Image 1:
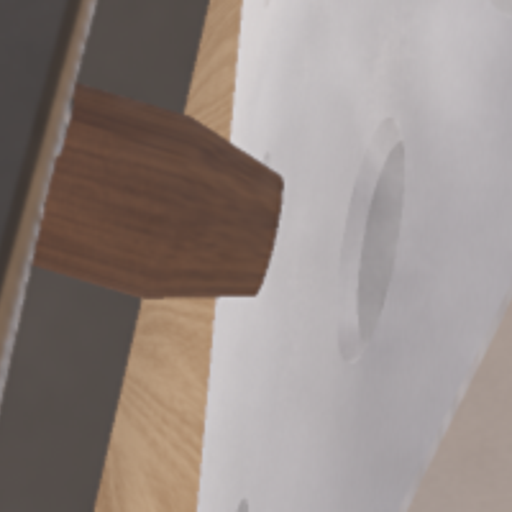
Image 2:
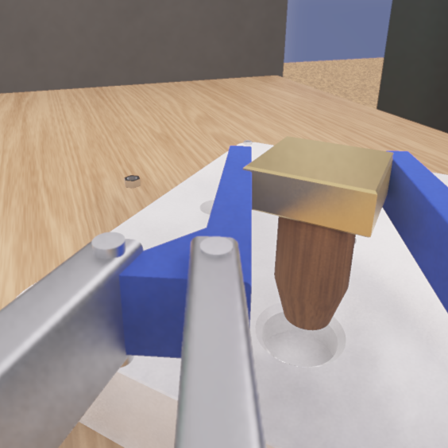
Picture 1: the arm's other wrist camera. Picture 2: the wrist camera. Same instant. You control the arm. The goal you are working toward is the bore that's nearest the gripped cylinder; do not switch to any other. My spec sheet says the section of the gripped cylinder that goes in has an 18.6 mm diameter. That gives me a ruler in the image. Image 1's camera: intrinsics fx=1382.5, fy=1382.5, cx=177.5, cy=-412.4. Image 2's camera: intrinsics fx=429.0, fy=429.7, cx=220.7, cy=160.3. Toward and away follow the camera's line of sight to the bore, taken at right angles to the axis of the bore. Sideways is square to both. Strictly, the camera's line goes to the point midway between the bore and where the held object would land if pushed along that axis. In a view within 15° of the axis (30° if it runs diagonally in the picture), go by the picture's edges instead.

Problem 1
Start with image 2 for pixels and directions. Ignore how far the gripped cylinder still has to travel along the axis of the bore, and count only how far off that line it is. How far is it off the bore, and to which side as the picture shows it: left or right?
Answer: 1 mm to the right

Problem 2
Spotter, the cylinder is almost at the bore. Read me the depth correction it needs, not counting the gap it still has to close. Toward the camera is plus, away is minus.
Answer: -7 mm

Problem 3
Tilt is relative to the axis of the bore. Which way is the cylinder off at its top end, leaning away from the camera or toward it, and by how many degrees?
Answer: Away from the camera, 2°

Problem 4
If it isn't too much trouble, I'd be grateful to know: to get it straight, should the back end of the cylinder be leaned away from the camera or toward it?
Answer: Toward
